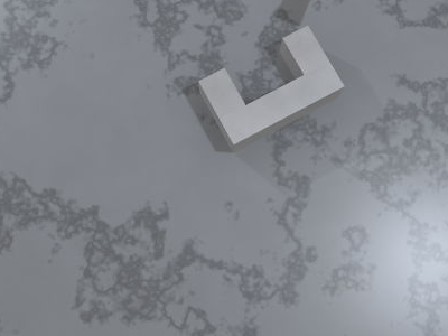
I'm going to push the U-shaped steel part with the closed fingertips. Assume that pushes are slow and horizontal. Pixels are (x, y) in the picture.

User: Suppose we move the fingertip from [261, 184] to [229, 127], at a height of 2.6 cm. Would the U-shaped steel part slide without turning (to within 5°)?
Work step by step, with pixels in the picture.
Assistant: In the picture, it goes mostly up.
The center of mass is at [273, 95].
The push's line passes left of the center of mass.
Pushing up, left of the center of mass, turns it clockwise.
Answer: No.
